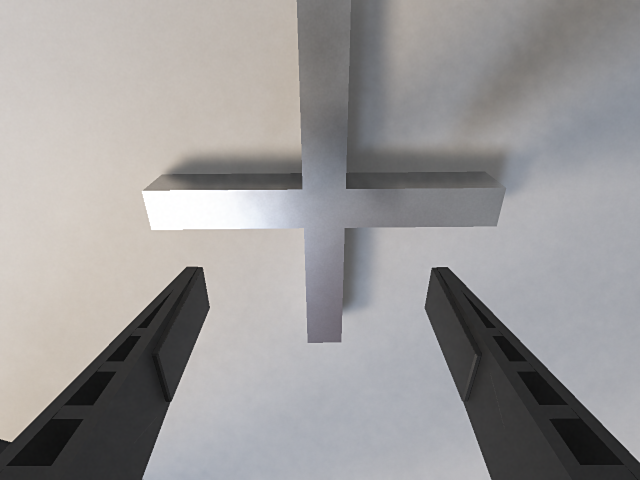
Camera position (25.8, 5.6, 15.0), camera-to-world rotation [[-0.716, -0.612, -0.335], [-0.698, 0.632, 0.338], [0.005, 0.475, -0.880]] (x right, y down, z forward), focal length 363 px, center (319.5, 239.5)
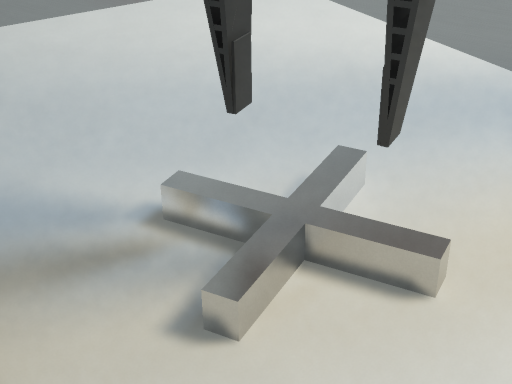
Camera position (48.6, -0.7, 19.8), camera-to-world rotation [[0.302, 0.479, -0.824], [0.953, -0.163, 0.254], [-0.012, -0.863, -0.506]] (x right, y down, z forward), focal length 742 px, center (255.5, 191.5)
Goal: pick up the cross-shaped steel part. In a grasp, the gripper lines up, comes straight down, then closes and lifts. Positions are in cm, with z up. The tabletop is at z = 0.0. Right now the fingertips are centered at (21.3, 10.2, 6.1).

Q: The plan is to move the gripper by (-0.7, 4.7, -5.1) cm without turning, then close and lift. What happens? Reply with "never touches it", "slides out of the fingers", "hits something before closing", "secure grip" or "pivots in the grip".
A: hits something before closing

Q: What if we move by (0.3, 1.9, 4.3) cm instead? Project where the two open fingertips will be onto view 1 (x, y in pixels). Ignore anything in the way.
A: (86, 455) and (401, 455)

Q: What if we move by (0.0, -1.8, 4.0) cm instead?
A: (207, 356) and (562, 356)
